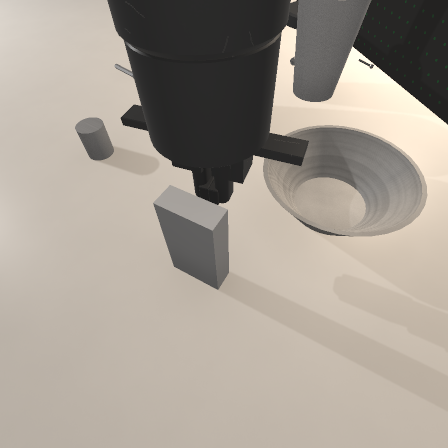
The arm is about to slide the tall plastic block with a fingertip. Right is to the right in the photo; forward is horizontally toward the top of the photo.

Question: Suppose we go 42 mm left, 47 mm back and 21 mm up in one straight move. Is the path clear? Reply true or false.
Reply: false
